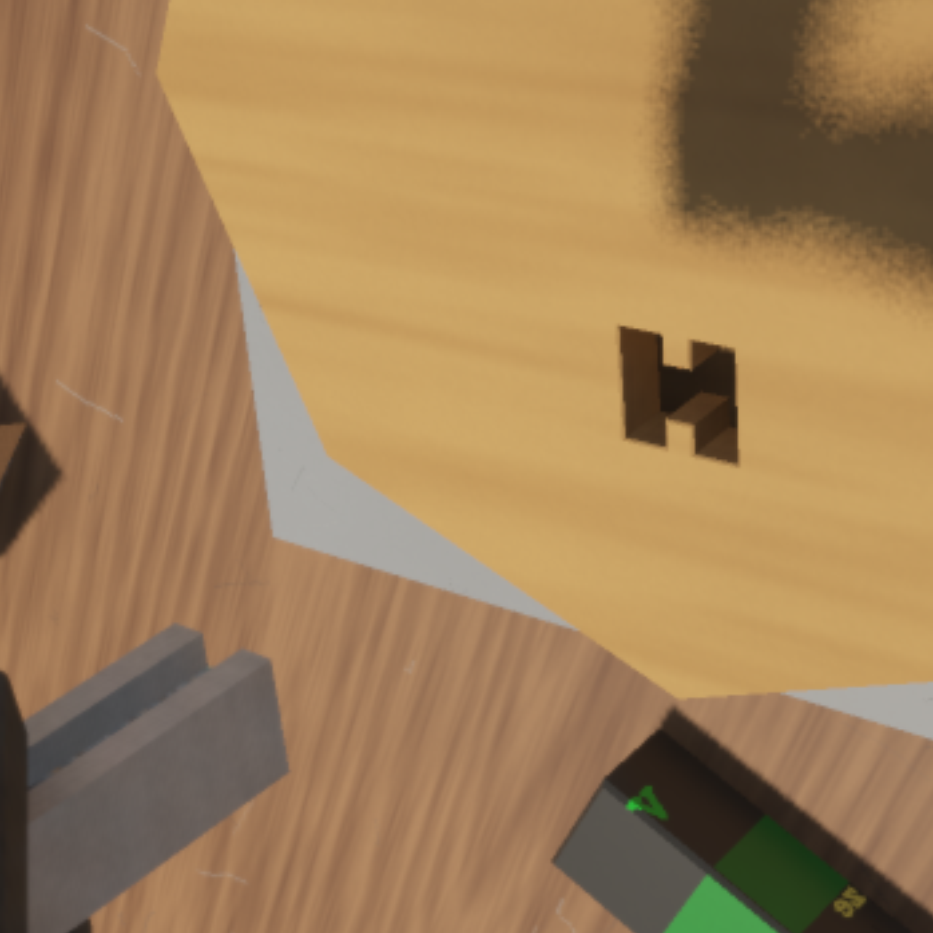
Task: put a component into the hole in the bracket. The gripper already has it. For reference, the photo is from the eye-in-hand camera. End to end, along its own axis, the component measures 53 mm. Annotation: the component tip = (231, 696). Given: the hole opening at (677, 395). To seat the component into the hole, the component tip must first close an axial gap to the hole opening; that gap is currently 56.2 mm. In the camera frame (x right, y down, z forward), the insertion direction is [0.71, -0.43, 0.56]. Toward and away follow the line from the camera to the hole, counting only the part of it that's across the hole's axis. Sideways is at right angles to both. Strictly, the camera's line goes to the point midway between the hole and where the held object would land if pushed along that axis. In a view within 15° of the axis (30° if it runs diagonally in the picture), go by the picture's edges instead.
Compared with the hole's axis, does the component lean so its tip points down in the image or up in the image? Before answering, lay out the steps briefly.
Tip at (231, 696)
10 mm back along its center line: (136, 761)
If it were straight, that would be at (142, 764)
The difference has a component of 5.0 px up in the image
At about 14.05 px/mm, that's 5.0 / 14.05 = 0.4 mm
Its rear end leans asin(0.4 / 10) = 2° that way, so its tip points down in the image
So: Down
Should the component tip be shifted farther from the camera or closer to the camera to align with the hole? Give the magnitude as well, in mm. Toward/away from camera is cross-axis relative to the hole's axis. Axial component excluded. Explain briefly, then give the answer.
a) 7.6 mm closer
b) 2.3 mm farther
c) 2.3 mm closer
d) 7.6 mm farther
Tip at (231, 696), hole at (677, 395)
Gap along the axis ≈ 56.2 mm
Pushed straight in, it lands at (643, 387)
Its miss has a component of 20.9 px farther from the camera
Scale that way ≈ 8.9 px/mm
Offset = 20.9 / 8.9 = 2.3 mm
So: c
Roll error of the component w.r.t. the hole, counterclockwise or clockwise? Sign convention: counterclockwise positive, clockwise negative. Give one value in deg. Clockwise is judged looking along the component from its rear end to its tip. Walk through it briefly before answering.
Across its tip, its midline runs from (222, 640) to (241, 751)
Matched to the hole, that would run from (223, 640) to (240, 750)
So it's rolled about 1° counterclockwise
So: 1
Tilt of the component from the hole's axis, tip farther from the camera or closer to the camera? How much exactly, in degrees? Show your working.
Tip at (231, 696)
10 mm back along its center line: (136, 761)
If it were straight, that would be at (142, 764)
The difference has a component of 3.4 px farther from the camera
At about 7.71 px/mm, that's 3.4 / 7.71 = 0.4 mm
Its rear end leans asin(0.4 / 10) = 2° that way, so its tip points closer to the camera
So: Closer, 2°
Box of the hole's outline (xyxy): [618, 328, 737, 462]
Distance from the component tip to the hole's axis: 3.3 mm
